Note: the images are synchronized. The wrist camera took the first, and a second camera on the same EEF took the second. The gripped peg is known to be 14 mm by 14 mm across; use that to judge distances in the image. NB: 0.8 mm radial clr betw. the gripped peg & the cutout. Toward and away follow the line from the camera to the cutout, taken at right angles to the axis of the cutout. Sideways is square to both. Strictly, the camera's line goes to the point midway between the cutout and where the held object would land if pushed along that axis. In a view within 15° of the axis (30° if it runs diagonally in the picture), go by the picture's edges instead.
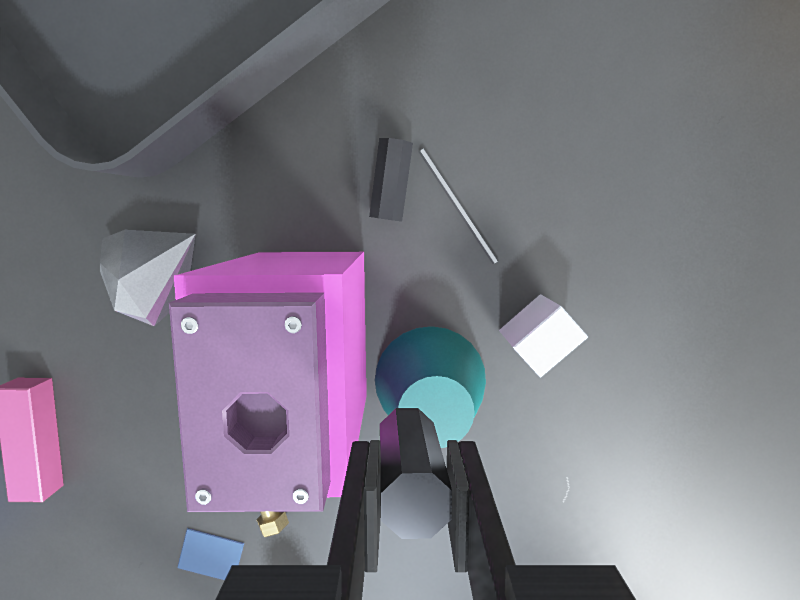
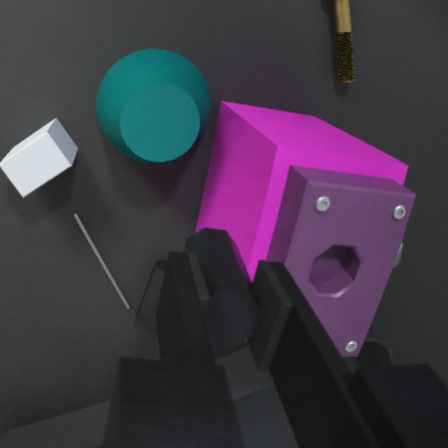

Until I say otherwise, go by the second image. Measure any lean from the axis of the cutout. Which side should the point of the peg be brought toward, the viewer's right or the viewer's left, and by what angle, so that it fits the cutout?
The viewer's left, 2°
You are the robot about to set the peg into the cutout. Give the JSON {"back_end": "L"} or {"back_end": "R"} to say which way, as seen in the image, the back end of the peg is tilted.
{"back_end": "L"}
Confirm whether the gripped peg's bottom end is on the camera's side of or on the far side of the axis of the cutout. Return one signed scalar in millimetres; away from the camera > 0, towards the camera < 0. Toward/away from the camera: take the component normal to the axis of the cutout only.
-28.4
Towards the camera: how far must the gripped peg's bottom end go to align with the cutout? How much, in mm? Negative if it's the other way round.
-28.4
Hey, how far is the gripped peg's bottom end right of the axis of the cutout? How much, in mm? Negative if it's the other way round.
-26.8
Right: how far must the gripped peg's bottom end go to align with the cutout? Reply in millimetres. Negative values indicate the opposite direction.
26.8
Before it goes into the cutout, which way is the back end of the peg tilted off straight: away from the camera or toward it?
The back end is tilted 2° toward the camera.
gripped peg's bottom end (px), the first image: (406, 433)
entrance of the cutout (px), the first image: (255, 423)
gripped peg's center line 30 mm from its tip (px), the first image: (415, 500)
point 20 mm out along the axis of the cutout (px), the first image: (229, 461)
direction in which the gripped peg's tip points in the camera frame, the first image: [-0.05, -0.17, 0.98]
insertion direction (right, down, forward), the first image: [0.00, -0.17, 0.99]
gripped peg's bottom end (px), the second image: (209, 252)
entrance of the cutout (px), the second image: (336, 271)
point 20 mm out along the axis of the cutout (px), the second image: (365, 307)
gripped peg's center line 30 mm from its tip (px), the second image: (226, 314)
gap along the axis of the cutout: 0.5 mm
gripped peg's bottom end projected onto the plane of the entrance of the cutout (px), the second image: (209, 251)
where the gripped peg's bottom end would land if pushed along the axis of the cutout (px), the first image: (406, 432)
